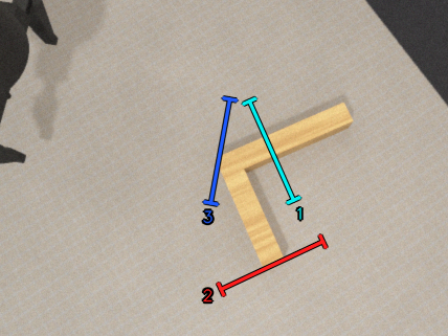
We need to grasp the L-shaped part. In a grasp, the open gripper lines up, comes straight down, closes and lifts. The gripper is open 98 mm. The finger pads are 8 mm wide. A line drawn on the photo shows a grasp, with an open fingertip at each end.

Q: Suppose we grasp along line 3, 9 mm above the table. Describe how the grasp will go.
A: A finger catches its edge, and pushes it aside.
